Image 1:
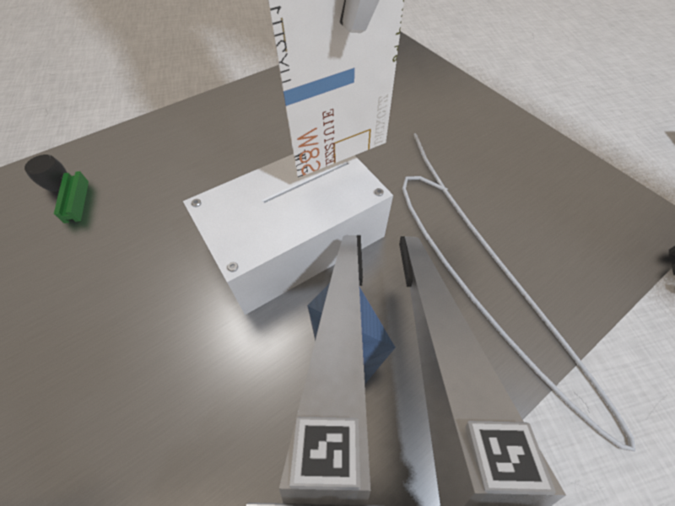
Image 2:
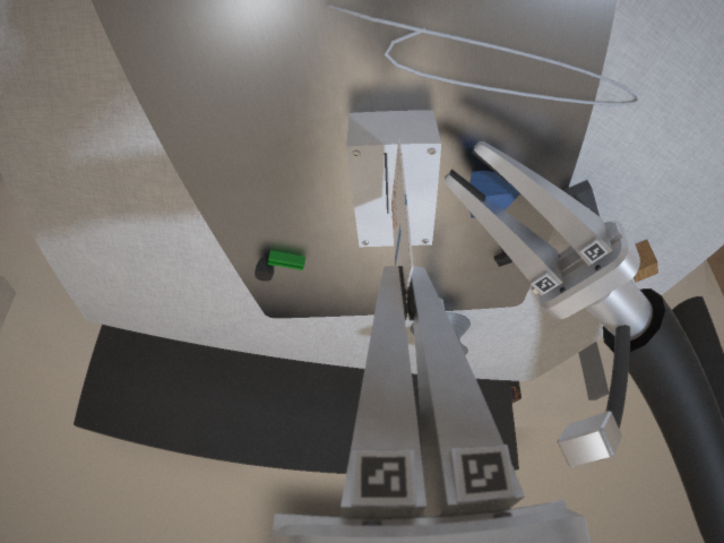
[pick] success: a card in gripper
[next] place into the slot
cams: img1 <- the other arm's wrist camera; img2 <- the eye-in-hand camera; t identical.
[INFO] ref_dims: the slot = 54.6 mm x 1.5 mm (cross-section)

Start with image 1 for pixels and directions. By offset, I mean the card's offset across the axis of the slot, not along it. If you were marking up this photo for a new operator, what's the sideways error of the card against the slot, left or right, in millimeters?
Right, 20 mm
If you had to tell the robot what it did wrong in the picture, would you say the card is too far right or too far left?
I'd say it's too far right.
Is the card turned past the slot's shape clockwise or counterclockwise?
clockwise
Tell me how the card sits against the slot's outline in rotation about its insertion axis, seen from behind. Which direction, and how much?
Clockwise, 5 degrees
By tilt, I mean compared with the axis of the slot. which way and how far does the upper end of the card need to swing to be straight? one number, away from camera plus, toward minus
+2°
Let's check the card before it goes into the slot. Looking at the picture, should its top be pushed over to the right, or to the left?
Right
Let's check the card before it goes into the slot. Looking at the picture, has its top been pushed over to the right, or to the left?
Left
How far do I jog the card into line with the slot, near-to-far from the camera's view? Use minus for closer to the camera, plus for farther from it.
-6 mm
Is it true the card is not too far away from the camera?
No
